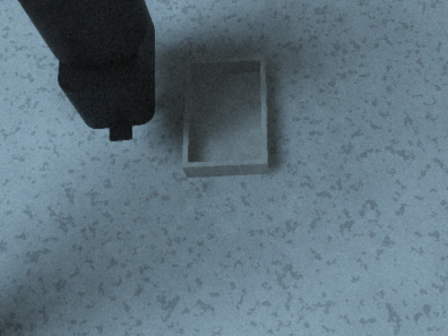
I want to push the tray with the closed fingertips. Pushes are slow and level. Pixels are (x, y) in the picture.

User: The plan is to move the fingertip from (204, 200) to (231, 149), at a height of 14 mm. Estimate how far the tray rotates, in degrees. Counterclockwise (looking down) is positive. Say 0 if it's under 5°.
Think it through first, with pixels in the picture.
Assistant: In the picture, it goes mostly up.
The center of mass is at (227, 117).
The push's line passes right of the center of mass.
Pushing up, right of the center of mass, turns it counterclockwise.
Answer: 8
